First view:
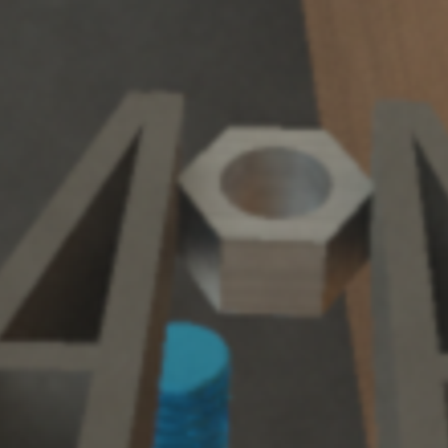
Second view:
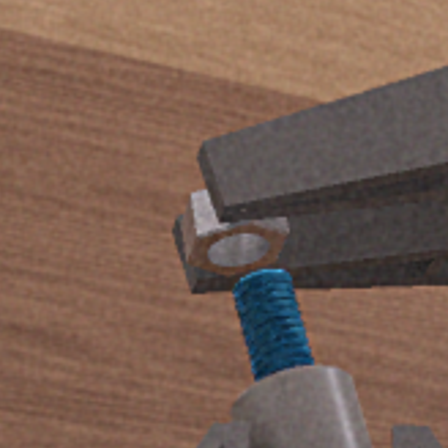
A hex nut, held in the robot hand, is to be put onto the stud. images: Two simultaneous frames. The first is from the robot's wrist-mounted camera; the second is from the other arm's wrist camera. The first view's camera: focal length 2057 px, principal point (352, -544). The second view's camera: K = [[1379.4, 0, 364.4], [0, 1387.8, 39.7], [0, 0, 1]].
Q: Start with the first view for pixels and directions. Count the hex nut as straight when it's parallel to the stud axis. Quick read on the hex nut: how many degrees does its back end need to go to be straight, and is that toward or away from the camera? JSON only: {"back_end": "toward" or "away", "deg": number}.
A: {"back_end": "away", "deg": 5}

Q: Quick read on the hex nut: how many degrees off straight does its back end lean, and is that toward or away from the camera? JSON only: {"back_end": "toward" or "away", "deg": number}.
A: {"back_end": "toward", "deg": 5}

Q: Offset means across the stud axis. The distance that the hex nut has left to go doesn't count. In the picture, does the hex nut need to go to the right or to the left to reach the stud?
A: It needs to go to the left.

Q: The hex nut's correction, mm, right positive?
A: -5 mm

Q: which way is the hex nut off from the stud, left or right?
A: right
